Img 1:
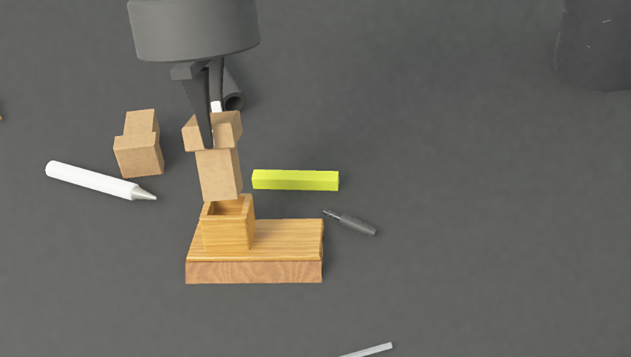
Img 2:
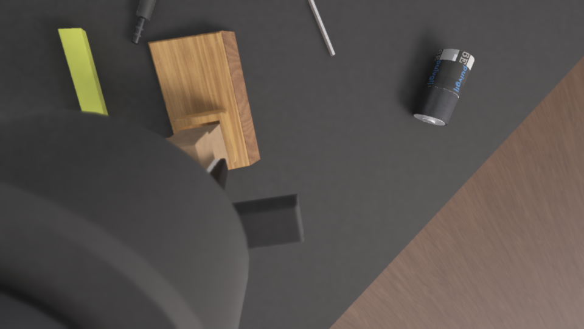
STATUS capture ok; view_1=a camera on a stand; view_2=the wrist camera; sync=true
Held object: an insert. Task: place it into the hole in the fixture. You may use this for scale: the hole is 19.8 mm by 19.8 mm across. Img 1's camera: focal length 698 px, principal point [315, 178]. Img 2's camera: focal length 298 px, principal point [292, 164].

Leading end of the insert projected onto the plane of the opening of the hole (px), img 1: [225, 206]
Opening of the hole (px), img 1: [226, 205]
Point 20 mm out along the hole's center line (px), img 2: [199, 151]
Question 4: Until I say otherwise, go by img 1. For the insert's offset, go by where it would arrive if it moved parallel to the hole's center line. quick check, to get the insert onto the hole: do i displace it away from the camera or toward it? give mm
away from the camera, 1.2 mm
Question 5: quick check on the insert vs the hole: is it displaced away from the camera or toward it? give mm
toward the camera, 1.2 mm
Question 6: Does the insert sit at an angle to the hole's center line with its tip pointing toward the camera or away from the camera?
Toward
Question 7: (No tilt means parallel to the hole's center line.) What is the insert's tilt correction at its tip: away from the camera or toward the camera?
The tip needs 11° away from the camera.
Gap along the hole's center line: 8.9 mm
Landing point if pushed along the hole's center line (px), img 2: [207, 142]
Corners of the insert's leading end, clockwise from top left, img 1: [210, 188], [243, 186], [237, 199], [203, 201]
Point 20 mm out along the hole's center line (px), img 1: [222, 176]
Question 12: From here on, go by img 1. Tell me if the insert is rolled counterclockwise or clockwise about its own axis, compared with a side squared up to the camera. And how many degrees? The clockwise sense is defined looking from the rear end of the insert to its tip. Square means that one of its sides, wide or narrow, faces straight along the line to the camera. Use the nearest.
Clockwise, 14°
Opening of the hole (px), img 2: [204, 142]
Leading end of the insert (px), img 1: [223, 193]
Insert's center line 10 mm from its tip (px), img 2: [199, 152]
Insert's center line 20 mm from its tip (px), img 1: [218, 161]
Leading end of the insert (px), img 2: [205, 146]
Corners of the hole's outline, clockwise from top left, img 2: [180, 127], [219, 120], [228, 157], [190, 164]
